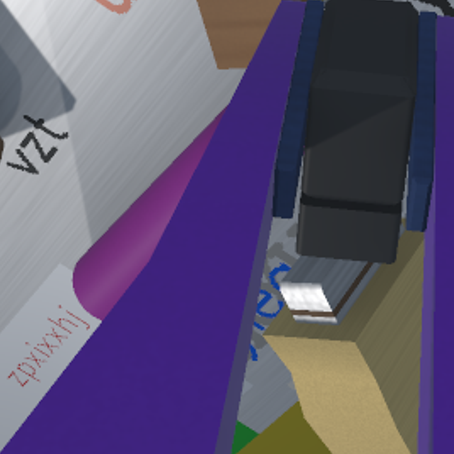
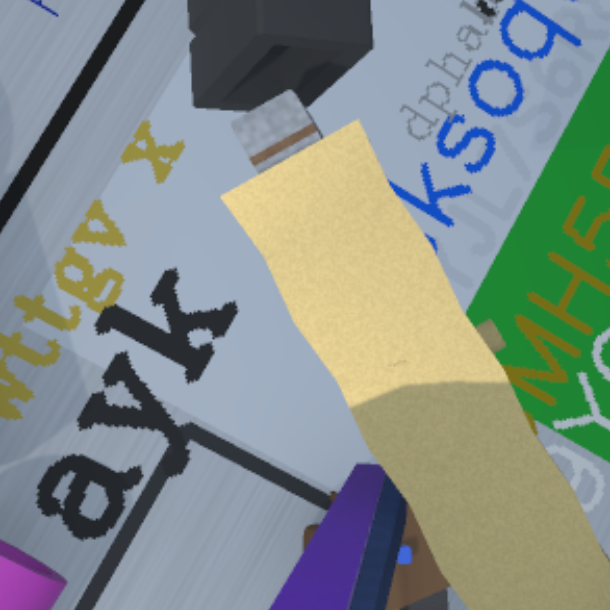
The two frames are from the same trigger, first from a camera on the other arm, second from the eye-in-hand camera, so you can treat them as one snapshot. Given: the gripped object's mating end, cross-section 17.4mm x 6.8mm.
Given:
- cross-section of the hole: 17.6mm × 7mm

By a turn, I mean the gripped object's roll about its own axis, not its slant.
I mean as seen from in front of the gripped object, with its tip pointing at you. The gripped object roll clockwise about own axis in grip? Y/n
No
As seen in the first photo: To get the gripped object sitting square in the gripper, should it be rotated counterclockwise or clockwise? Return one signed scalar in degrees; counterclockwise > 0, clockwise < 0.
-5
